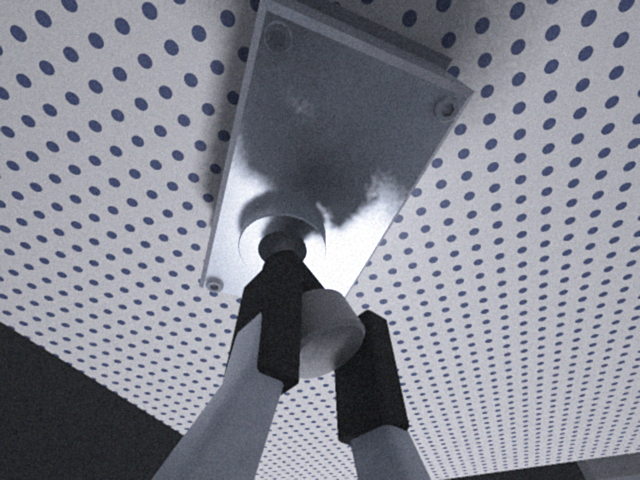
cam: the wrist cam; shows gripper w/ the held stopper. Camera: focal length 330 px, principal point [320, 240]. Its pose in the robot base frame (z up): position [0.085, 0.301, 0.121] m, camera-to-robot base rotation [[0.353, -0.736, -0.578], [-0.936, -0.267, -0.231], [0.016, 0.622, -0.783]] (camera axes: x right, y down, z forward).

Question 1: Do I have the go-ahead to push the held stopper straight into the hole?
No. Tilt the held stopper's tail end 24.5° to the left, pivoting on its tip. Then guide it straight in.
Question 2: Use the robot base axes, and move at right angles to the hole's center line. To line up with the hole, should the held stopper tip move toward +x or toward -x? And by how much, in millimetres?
-x, 0.2 mm
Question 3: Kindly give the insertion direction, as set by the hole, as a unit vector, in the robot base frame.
[0.00, 0.00, -1.00]
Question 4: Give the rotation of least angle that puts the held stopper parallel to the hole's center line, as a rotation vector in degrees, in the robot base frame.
[-24, -7, 0]
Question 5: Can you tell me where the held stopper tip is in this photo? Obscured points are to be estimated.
[281, 265]
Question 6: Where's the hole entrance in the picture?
[282, 250]
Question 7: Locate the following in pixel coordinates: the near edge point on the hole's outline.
[284, 231]
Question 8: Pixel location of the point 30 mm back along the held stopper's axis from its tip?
[328, 352]
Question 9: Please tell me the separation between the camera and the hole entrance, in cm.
10.0 cm
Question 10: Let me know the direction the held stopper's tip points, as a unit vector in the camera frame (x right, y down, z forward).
[-0.43, -0.59, 0.69]
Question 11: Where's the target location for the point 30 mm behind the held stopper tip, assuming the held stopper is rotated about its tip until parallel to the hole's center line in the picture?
[270, 361]
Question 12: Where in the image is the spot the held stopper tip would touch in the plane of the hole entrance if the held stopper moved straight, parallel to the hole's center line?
[282, 250]
